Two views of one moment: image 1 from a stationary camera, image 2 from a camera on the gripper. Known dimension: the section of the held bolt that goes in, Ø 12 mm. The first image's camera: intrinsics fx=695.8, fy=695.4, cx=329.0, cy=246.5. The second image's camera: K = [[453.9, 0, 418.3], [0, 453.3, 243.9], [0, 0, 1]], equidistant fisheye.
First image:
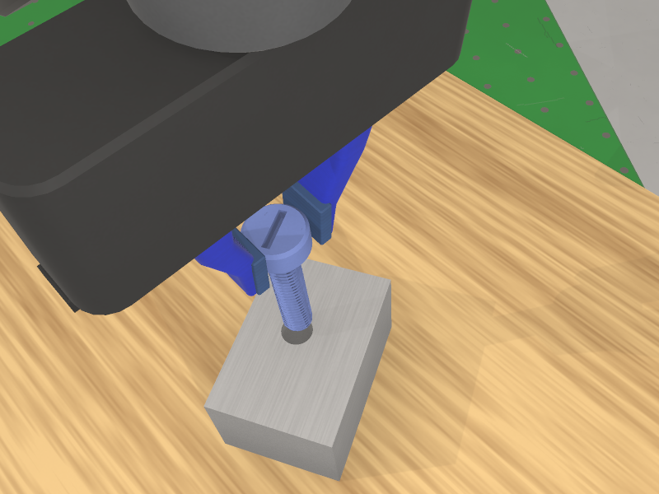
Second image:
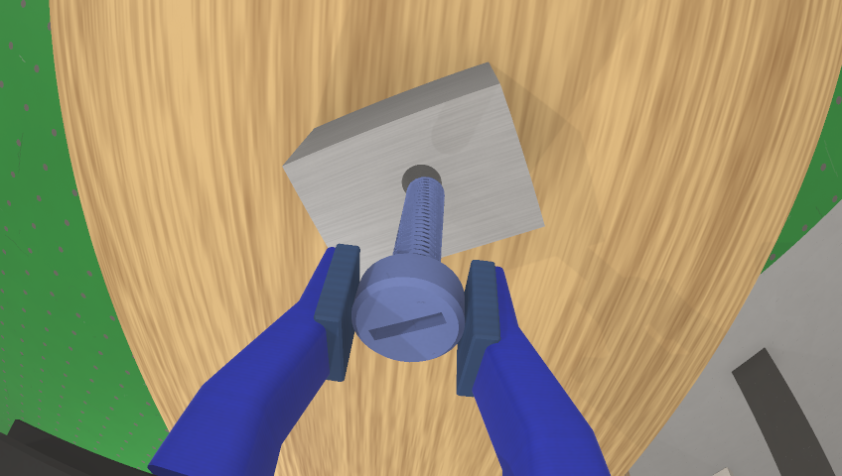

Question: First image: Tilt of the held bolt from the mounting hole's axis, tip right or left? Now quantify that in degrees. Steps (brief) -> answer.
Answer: Tip at (297, 318)
50 mm back along its center line: (279, 246)
If it were straight, that would be at (280, 245)
The difference has a component of 2.0 px left
At about 2.98 px/mm, that's 2.0 / 2.98 = 0.7 mm
Its rear end leans asin(0.7 / 50) = 1° that way, so its tip points right
So: right, 1°
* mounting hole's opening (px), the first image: (296, 330)
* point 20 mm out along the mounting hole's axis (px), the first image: (290, 305)
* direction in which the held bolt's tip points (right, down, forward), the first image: [0.09, 0.57, 0.82]
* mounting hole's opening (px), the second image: (421, 182)
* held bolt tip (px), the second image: (425, 193)
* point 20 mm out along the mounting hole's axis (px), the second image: (417, 212)
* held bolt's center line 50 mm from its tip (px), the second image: (411, 295)
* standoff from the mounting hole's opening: 7.4 mm
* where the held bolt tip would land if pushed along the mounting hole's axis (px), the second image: (426, 183)
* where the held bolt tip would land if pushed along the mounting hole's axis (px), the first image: (300, 327)
